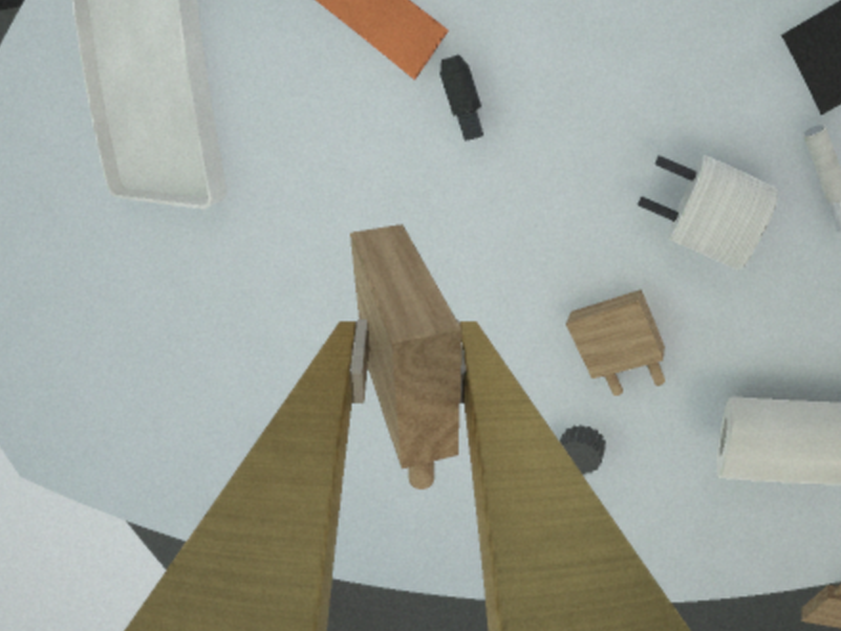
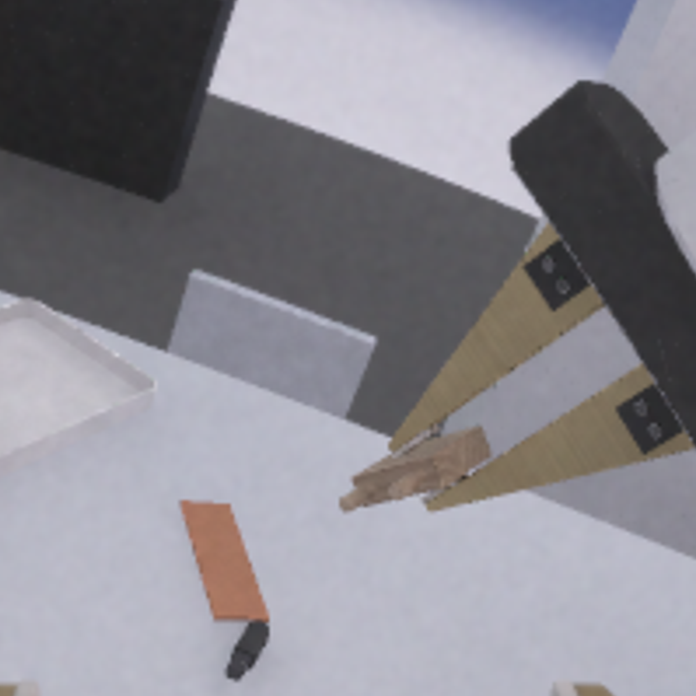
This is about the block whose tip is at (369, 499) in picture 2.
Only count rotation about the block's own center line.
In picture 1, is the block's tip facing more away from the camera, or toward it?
Away

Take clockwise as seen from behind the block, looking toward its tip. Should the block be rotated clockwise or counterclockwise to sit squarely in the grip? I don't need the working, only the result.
Clockwise
